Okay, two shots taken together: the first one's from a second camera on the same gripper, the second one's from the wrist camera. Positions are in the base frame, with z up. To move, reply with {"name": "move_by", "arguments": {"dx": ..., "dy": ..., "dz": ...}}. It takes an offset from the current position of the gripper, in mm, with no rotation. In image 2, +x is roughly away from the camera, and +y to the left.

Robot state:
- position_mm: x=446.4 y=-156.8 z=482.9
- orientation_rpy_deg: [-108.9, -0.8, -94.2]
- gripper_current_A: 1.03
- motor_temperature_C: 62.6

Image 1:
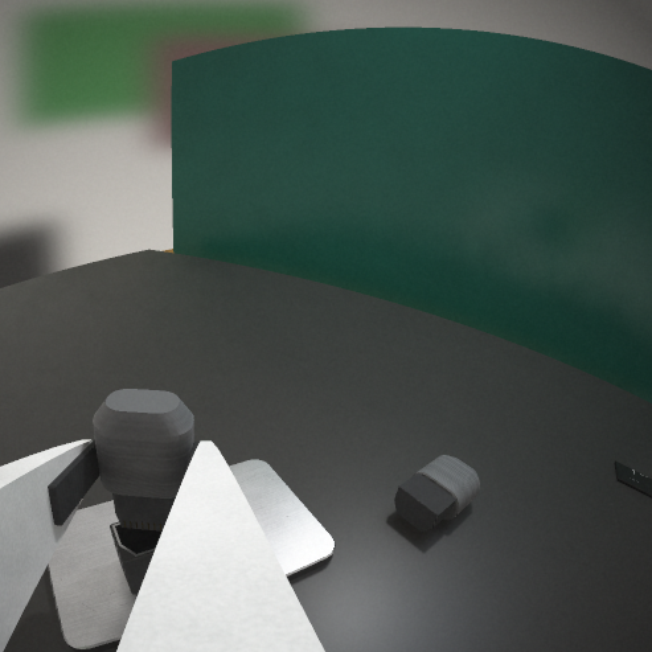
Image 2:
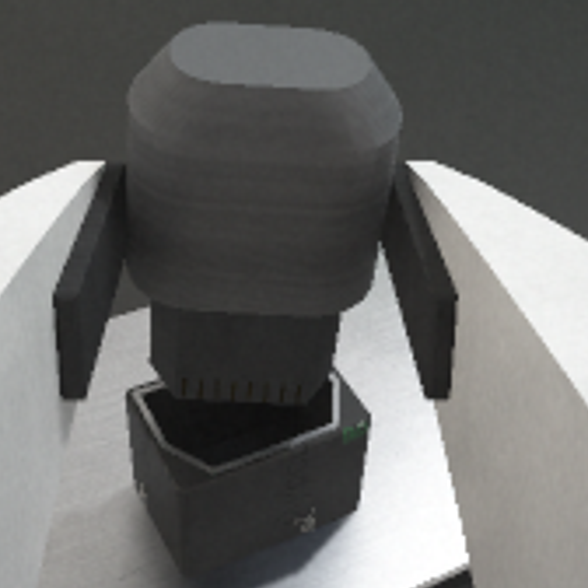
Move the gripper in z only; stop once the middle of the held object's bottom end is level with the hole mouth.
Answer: {"name": "move_by", "arguments": {"dx": 0.0, "dy": 0.0, "dz": -6.1}}
